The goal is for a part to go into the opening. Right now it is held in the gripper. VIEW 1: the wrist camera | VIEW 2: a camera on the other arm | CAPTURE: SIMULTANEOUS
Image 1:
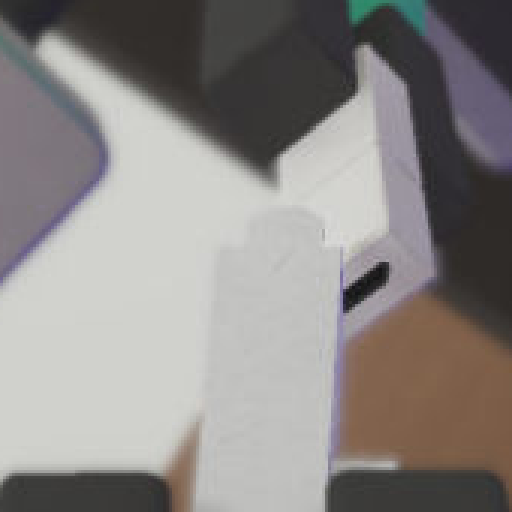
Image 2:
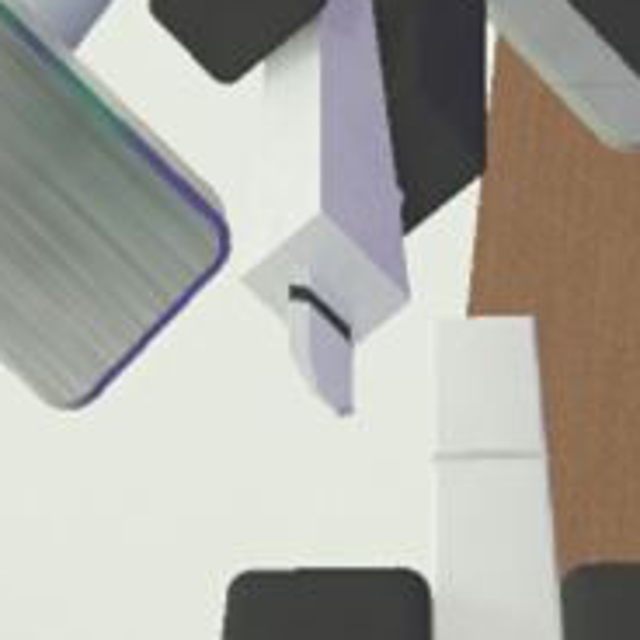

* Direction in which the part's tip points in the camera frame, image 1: [0.16, -0.27, 0.95]
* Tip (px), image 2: (325, 403)
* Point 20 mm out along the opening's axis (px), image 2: (477, 235)
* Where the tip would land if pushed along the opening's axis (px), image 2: (324, 417)
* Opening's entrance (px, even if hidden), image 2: (486, 399)

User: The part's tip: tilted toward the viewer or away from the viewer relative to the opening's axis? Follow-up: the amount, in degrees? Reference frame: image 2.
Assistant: Away, 1°
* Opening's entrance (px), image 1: (358, 292)

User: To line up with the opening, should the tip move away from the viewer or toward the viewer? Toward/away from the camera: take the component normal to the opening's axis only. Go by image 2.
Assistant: Toward

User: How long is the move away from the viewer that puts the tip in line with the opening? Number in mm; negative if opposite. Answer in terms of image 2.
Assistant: -1.4

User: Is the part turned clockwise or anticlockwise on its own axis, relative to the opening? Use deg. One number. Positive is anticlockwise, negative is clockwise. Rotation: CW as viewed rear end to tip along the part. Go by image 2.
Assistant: -39

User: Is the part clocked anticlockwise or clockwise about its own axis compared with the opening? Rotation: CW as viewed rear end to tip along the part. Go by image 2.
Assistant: Clockwise
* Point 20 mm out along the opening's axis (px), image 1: (371, 444)
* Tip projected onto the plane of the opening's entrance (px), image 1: (286, 199)

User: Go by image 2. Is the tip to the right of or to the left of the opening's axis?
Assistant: Left

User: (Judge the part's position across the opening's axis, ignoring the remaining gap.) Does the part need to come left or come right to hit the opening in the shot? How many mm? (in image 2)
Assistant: Right, 8.6 mm
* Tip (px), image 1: (287, 208)
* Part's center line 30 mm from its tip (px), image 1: (269, 432)
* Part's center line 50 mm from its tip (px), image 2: (322, 48)
